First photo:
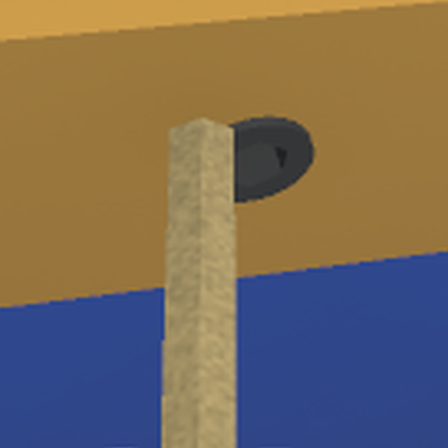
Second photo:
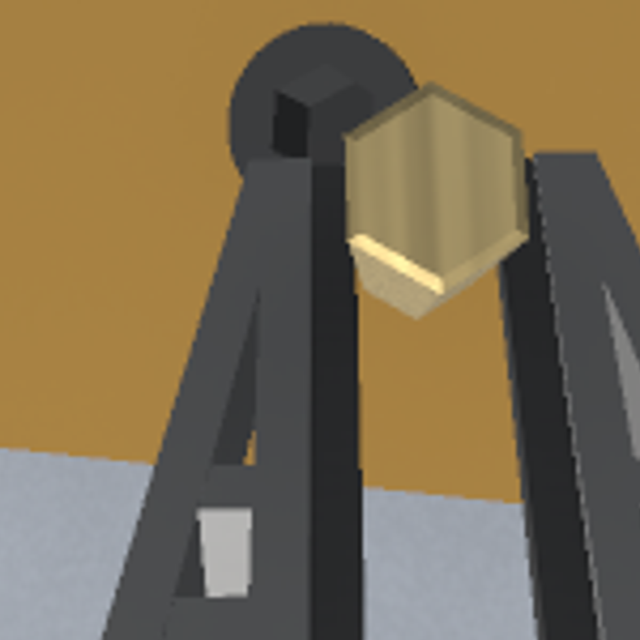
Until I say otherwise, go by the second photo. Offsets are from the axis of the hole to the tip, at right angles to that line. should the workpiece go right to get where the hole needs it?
no

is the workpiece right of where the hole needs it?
yes

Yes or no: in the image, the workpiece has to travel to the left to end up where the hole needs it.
Yes

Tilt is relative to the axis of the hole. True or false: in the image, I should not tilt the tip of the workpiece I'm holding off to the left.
True

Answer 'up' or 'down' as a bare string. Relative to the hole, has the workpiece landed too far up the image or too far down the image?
down

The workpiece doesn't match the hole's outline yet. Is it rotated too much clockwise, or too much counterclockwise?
It's rotated too much counterclockwise.
